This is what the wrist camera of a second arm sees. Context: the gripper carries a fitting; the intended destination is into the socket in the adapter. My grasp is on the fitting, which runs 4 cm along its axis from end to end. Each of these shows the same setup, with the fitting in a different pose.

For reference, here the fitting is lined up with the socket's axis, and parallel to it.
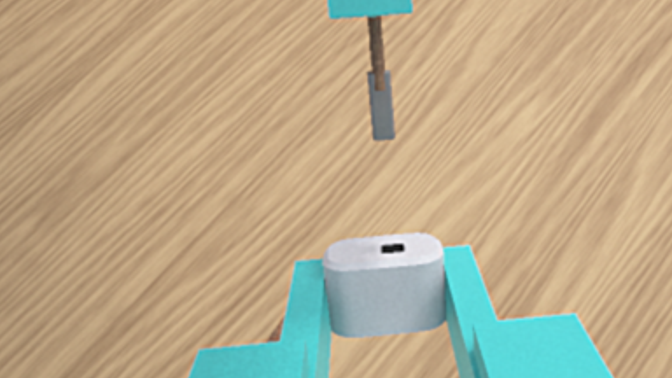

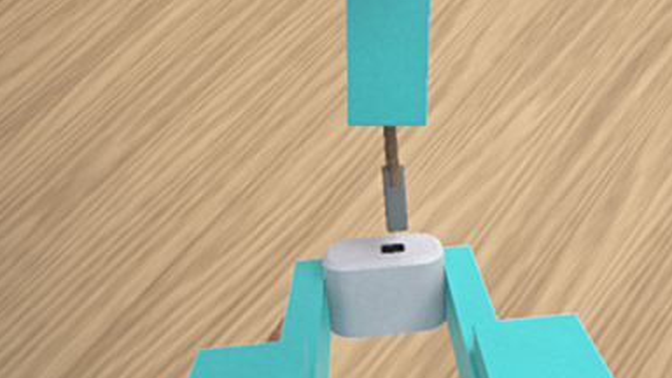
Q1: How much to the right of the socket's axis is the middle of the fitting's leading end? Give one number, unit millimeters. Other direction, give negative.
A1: 1.2
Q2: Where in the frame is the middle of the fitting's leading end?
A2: (397, 228)
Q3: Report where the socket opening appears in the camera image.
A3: (392, 248)

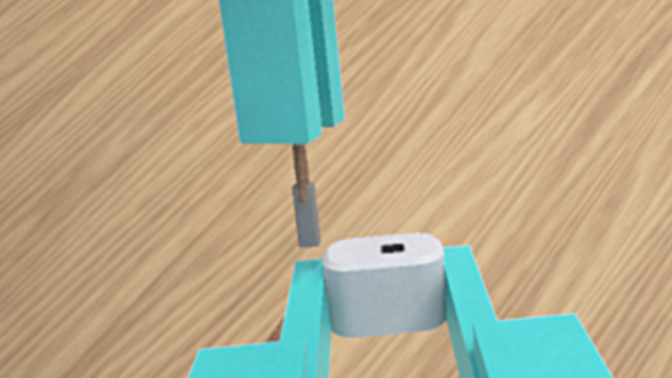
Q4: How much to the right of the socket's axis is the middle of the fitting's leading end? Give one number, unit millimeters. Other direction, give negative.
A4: -16.7
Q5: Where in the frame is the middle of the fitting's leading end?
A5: (310, 244)
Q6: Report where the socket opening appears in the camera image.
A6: (392, 248)

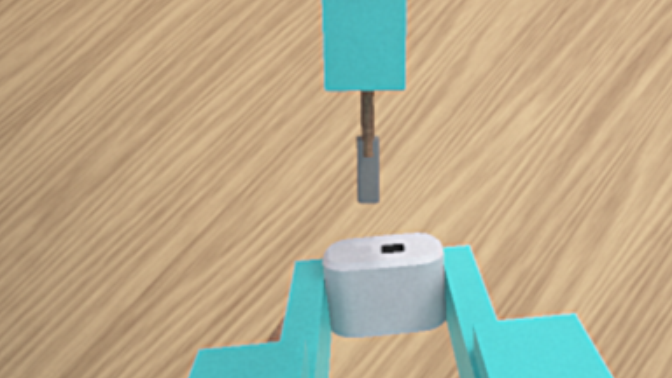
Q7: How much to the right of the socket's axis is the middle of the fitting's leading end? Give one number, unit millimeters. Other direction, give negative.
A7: -4.0
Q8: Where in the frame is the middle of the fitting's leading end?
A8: (368, 200)
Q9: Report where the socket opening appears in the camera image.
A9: (392, 248)

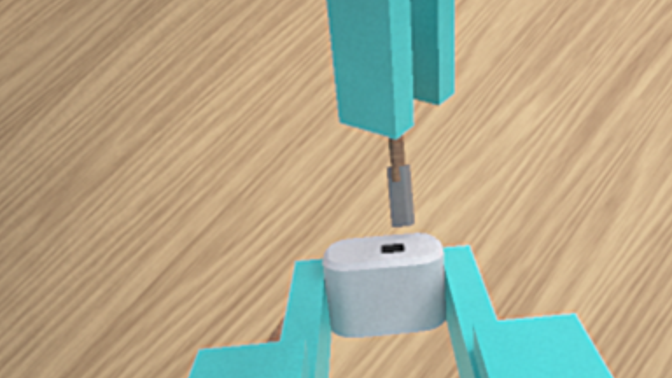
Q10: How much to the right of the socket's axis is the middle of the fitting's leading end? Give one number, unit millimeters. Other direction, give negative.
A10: 2.6
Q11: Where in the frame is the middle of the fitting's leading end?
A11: (403, 225)
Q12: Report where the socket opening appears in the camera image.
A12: (392, 248)

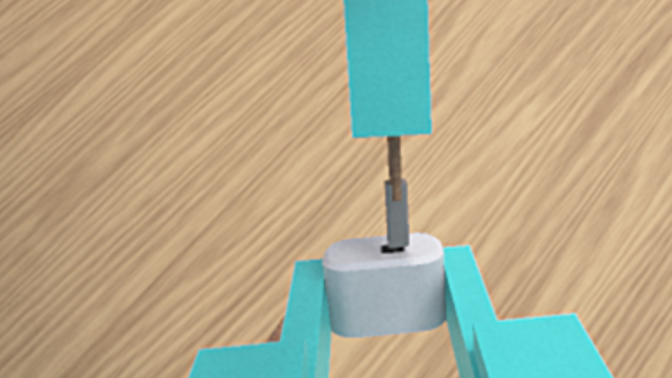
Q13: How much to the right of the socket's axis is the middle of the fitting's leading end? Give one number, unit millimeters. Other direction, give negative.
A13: 1.2
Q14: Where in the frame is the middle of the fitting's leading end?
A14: (398, 243)
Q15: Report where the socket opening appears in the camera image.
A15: (392, 248)

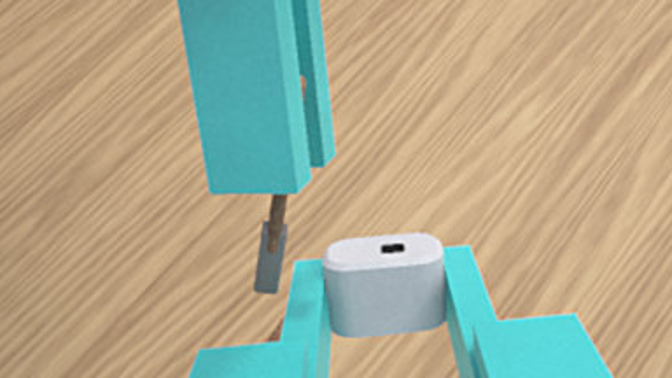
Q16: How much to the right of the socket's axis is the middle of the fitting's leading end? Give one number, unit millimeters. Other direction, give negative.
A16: -24.8
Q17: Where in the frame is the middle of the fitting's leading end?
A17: (266, 286)
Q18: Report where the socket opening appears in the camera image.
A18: (392, 248)

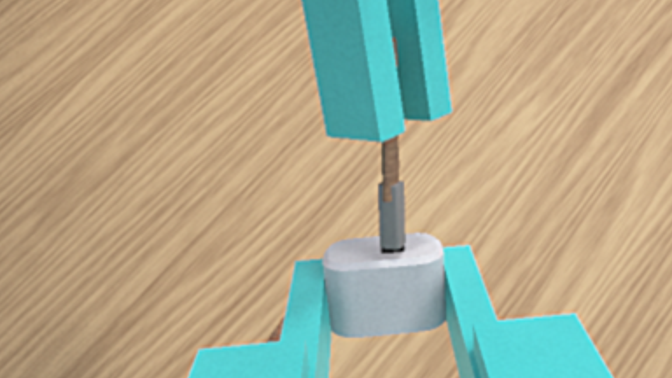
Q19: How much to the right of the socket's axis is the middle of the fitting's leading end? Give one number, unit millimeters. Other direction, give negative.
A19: 0.1
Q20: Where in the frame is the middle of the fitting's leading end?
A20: (392, 245)
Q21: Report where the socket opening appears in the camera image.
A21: (392, 248)
